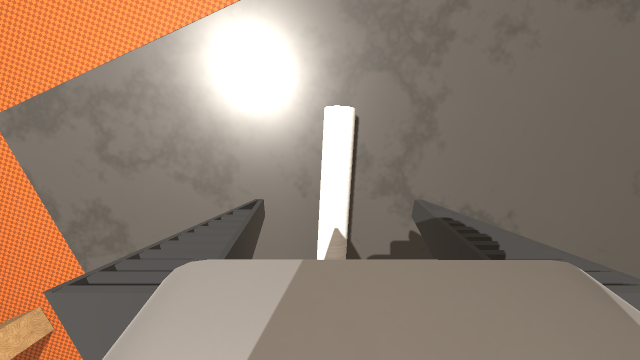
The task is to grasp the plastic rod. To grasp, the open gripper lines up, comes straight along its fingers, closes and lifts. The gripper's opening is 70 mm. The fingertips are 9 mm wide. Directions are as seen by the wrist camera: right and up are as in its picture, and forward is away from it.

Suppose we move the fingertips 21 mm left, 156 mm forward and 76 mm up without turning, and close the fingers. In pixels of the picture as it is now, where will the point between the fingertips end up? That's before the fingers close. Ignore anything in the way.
[308, 124]

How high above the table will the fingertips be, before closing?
10 mm

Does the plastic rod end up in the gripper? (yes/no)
no
